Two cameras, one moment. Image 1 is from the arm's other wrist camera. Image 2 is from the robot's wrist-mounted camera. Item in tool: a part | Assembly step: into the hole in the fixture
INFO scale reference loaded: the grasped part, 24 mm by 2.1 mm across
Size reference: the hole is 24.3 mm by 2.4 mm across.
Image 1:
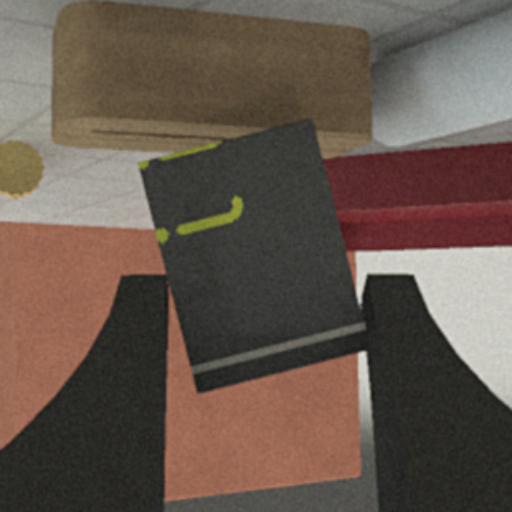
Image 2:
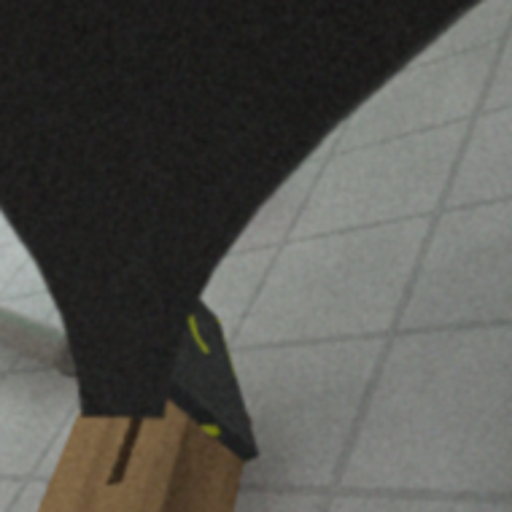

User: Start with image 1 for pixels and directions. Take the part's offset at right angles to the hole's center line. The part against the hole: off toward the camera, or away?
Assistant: toward the camera
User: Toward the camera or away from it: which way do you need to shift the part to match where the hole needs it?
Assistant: Away
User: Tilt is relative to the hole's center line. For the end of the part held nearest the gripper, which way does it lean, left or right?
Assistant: right
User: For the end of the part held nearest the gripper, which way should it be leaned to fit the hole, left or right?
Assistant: left
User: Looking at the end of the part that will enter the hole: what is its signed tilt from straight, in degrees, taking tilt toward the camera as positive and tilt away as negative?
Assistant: 7°
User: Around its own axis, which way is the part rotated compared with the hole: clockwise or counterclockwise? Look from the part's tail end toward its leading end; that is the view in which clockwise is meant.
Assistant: counterclockwise
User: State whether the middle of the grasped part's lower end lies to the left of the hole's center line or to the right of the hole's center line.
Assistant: right
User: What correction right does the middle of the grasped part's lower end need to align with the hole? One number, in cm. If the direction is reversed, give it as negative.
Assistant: -0.78
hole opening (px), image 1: (170, 136)
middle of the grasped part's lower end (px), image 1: (224, 140)
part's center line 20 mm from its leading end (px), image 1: (261, 285)
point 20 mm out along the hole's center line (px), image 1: (170, 265)
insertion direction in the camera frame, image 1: [0.00, -0.99, 0.10]
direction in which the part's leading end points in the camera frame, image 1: [-0.25, -0.97, -0.02]
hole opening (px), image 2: (135, 420)
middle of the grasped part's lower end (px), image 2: (232, 386)
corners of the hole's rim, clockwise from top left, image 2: (148, 368), (161, 364), (121, 481), (107, 484)
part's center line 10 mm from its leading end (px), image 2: (191, 347)
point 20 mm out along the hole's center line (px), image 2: (61, 321)
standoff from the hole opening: 0.44 cm
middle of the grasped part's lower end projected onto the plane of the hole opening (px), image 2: (246, 409)
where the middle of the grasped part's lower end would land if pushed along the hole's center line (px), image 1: (224, 108)
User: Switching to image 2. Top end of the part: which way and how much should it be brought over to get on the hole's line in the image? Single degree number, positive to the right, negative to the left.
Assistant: 11°
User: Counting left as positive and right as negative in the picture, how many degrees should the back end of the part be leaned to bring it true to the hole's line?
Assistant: -11°
